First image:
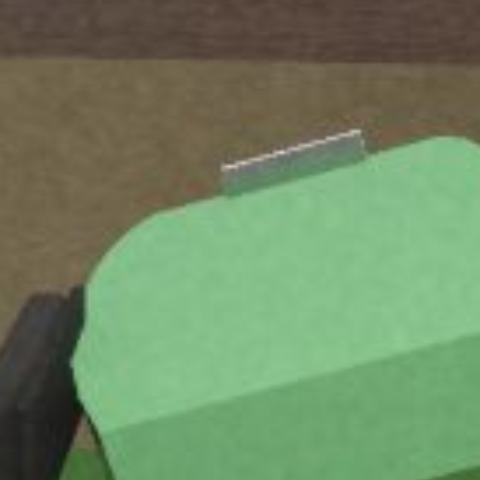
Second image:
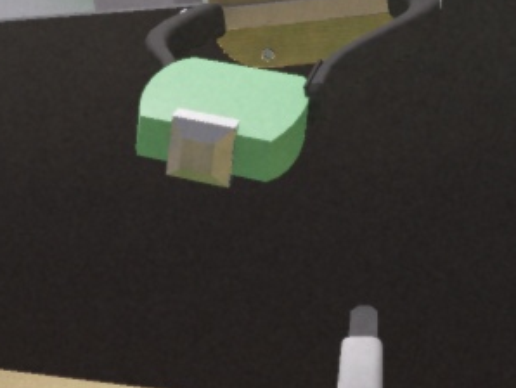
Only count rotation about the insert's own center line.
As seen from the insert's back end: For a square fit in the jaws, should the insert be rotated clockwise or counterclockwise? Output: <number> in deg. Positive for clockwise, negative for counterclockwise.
+16
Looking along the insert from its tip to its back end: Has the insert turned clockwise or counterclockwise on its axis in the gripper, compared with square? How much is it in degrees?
clockwise, 16°
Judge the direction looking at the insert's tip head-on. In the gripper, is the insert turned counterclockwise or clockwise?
clockwise
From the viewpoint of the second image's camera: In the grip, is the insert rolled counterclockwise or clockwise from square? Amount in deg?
clockwise, 16°
